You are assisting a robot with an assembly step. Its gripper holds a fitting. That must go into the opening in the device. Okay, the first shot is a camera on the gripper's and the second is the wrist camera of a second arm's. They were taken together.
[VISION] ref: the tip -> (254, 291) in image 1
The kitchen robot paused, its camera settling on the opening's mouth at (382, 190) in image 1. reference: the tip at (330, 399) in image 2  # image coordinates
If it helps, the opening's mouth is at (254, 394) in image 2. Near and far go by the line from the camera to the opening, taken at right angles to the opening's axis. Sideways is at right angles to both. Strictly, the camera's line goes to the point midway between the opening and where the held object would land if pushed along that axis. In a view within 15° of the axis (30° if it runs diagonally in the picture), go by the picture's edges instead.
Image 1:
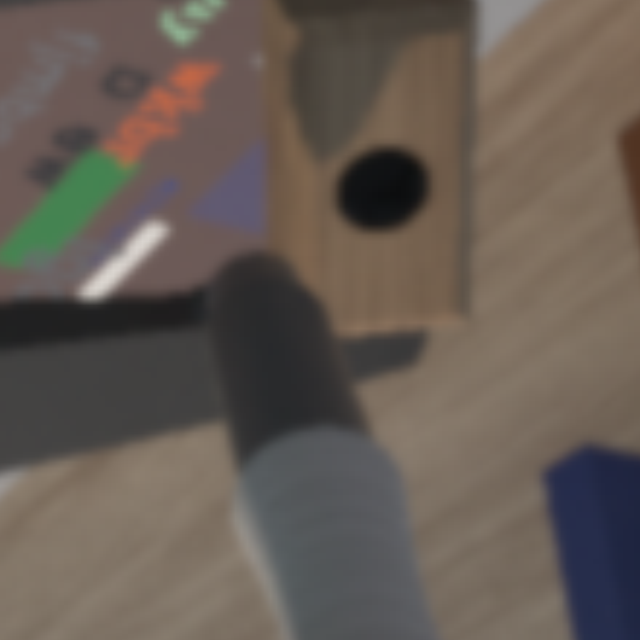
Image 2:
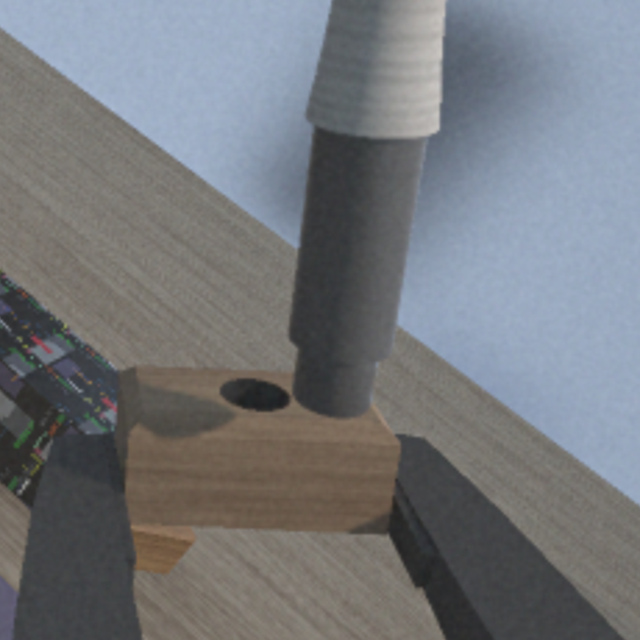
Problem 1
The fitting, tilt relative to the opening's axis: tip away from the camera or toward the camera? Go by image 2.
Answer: Away
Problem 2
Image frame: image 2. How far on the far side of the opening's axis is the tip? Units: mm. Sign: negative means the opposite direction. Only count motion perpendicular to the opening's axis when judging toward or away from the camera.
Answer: -11.9
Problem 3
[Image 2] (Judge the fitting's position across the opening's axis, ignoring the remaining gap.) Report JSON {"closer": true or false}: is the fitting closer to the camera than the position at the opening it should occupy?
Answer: {"closer": true}
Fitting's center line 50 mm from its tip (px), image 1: (350, 607)
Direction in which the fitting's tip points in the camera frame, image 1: [0.00, -0.46, 0.89]
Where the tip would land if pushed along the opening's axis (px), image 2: (324, 449)
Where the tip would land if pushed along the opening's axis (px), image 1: (241, 257)
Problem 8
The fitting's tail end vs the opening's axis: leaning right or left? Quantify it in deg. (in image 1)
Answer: Left, 2°
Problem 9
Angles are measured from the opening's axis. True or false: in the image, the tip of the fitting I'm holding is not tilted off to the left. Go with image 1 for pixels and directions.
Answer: True
